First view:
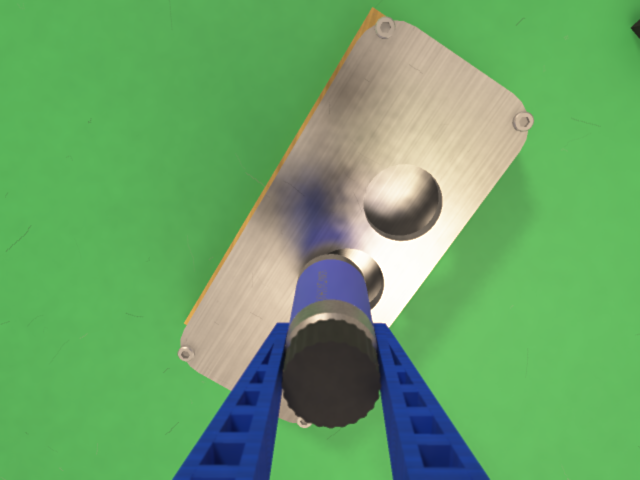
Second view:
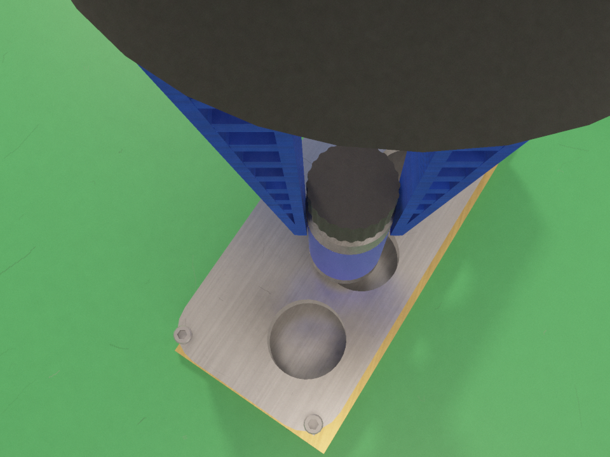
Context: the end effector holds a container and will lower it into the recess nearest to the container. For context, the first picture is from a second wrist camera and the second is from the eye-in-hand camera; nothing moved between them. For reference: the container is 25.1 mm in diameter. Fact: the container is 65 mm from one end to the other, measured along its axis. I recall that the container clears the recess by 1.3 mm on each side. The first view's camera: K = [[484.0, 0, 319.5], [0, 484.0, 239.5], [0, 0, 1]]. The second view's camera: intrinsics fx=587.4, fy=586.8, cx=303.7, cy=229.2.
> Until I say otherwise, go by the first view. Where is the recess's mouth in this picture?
(347, 284)
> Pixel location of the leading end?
(331, 284)
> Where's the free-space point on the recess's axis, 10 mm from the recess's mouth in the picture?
(347, 294)
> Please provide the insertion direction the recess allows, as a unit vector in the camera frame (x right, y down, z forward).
[0.05, -0.28, 0.96]
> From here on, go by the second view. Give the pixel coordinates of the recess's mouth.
(360, 253)
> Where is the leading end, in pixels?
(344, 250)
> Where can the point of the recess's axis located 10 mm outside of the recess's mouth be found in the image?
(361, 246)
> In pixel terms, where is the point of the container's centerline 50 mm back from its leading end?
(350, 204)
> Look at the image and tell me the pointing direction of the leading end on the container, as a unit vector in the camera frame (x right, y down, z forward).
[0.03, 0.29, 0.96]
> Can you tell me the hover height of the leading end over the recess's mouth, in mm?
2.3 mm
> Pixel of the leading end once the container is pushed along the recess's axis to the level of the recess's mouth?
(344, 252)
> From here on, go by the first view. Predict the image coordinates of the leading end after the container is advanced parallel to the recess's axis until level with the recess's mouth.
(331, 282)
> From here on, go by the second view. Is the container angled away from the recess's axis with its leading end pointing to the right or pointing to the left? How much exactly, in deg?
left, 2°
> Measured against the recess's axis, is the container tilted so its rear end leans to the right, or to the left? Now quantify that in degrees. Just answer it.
right, 2°
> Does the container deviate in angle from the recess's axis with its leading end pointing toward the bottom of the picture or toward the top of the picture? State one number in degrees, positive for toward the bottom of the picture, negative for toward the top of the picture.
0
